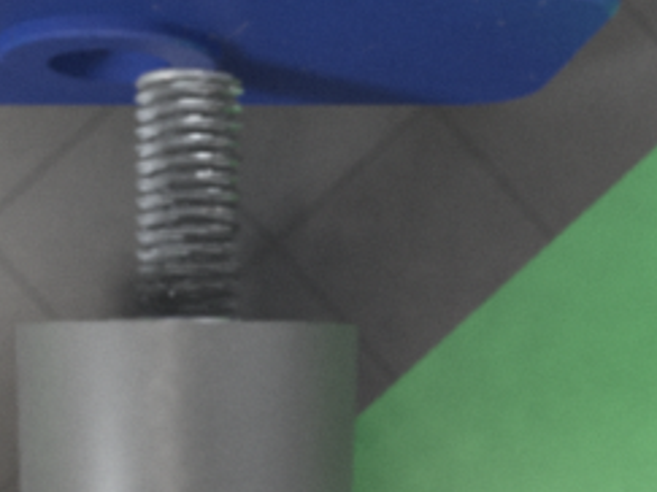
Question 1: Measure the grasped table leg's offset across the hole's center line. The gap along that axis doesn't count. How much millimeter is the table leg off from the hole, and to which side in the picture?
7 mm to the right
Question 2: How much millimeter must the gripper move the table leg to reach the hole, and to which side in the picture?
7 mm to the left
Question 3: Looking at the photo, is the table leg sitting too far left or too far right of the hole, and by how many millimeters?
Too far right, 7 mm
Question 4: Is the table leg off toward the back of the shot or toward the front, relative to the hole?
Toward the back
